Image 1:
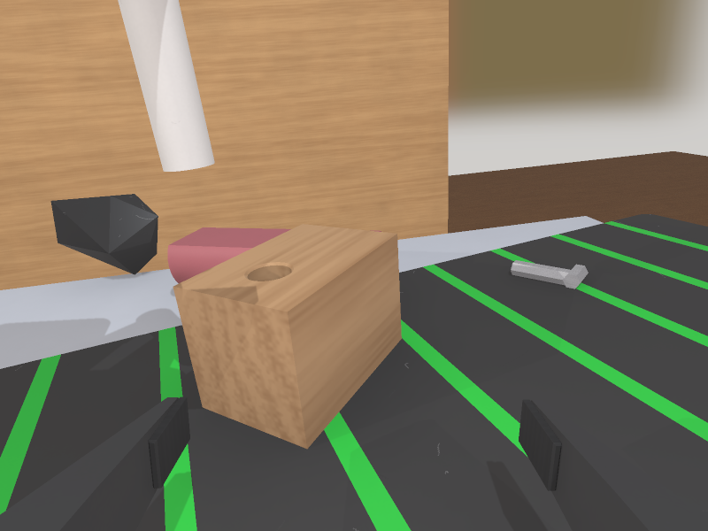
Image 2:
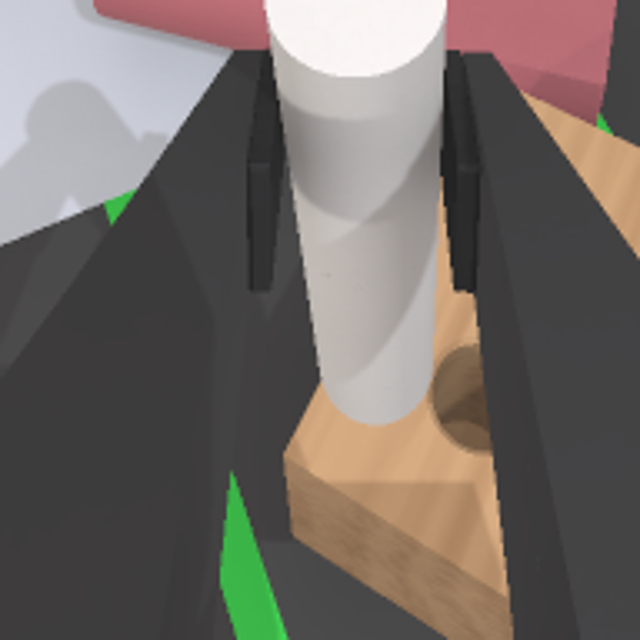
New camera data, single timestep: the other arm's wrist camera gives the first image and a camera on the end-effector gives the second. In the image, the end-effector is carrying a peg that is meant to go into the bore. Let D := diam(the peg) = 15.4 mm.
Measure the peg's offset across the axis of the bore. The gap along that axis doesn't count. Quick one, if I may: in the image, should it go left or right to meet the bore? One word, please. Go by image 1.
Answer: right

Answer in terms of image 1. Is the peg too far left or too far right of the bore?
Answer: left

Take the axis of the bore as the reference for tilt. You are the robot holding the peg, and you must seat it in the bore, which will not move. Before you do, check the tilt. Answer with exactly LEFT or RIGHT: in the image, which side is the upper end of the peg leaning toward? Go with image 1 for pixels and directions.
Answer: LEFT

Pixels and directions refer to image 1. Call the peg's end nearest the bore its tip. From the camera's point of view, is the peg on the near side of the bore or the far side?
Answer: The near side.
